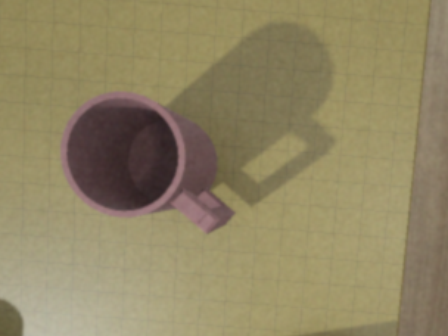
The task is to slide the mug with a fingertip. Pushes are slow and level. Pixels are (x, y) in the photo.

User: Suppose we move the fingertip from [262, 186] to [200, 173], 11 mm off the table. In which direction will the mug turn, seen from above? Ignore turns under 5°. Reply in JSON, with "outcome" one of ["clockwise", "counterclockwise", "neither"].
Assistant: {"outcome": "neither"}

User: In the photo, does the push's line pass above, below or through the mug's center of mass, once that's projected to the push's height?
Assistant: Through it

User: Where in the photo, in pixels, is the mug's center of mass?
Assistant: [161, 166]

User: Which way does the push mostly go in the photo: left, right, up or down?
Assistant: left
